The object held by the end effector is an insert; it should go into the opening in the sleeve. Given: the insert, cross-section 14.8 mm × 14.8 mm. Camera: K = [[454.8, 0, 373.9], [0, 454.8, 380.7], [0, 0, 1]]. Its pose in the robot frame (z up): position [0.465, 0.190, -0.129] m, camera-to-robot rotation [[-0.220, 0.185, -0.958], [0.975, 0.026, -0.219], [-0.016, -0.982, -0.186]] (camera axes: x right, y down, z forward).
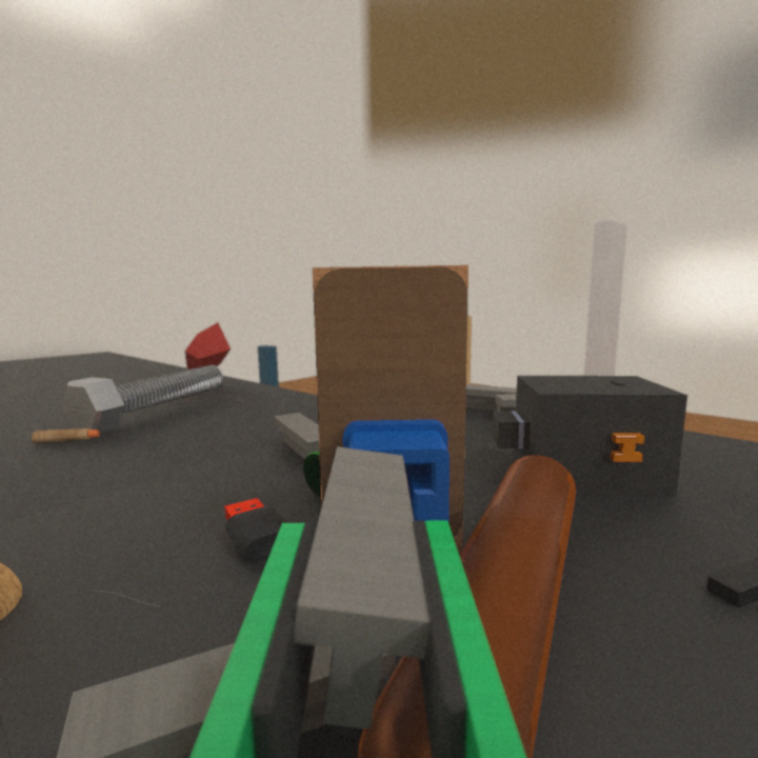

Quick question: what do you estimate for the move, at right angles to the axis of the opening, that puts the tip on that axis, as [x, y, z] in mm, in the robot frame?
[-1.8, 7.8, -8.6]

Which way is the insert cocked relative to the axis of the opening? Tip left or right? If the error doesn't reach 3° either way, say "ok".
ok

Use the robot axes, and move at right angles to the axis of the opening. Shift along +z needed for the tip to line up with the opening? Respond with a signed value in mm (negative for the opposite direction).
-8.6

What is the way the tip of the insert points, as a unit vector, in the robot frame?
[-0.98, -0.22, 0.00]

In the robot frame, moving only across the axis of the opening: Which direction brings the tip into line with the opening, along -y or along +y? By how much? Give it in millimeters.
+y, 7.8 mm

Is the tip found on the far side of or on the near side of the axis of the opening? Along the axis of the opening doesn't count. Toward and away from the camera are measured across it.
near side

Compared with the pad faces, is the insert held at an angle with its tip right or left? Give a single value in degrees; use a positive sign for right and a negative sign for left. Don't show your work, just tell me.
0

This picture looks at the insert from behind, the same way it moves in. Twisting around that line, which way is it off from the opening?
Clockwise.

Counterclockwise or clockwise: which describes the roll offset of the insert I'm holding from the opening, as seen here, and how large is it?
Clockwise, 9°.

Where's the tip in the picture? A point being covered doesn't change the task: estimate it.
(365, 482)

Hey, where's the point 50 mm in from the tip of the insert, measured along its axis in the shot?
(356, 650)

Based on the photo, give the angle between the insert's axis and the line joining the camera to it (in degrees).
23°

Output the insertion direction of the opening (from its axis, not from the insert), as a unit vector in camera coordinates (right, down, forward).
[0.00, -0.19, 0.98]

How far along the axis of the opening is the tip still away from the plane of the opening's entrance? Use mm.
9.8 mm

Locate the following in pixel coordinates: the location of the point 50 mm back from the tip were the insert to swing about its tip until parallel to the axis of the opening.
(358, 650)

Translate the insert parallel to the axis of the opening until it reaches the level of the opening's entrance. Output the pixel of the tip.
(366, 466)

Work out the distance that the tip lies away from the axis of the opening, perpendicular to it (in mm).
11.7 mm
